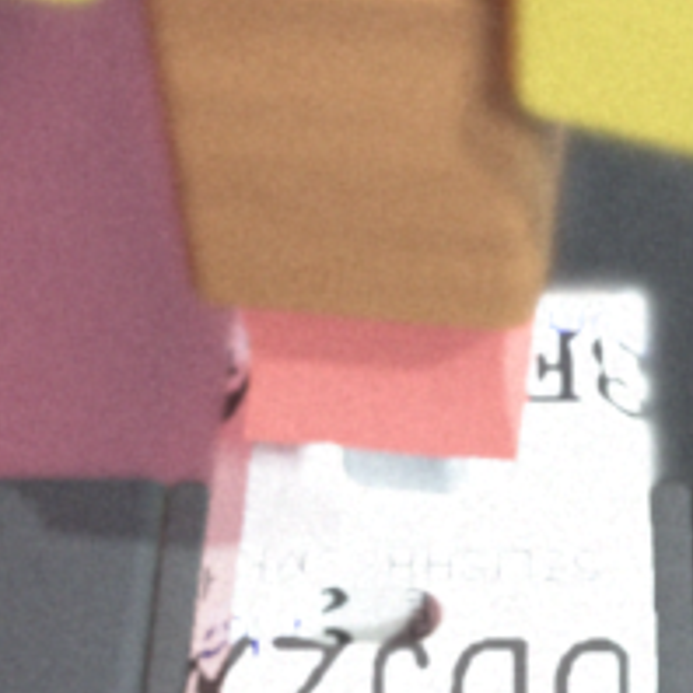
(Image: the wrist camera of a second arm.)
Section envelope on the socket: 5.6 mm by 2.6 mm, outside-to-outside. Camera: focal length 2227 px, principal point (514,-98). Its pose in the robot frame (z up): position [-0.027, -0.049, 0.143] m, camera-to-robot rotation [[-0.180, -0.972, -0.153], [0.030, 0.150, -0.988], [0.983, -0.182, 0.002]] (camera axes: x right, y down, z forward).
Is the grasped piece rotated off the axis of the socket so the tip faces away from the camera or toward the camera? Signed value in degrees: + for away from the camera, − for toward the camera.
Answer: 0

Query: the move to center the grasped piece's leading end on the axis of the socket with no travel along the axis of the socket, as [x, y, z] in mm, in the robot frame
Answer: [0.4, -0.1, -1.8]

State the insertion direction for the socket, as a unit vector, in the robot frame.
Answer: [-0.81, -0.57, -0.13]

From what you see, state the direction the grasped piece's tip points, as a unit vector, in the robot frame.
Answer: [-0.81, -0.57, -0.13]

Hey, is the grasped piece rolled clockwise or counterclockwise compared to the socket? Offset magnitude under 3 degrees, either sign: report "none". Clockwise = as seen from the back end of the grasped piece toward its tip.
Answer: Clockwise

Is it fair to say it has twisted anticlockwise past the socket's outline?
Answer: No

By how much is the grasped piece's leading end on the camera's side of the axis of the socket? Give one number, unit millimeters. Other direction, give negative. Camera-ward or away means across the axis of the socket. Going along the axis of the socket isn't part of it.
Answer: 0

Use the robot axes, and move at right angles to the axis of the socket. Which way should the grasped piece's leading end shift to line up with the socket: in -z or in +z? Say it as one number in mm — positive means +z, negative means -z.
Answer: -2

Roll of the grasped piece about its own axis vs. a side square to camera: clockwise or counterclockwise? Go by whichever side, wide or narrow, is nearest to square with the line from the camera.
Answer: Clockwise
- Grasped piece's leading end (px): (406,472)
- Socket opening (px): (371,610)
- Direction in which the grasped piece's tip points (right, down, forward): [0.01, 0.73, 0.68]
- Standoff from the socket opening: 10 mm
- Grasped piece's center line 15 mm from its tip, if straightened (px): (388,218)
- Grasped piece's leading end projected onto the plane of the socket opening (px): (416,611)
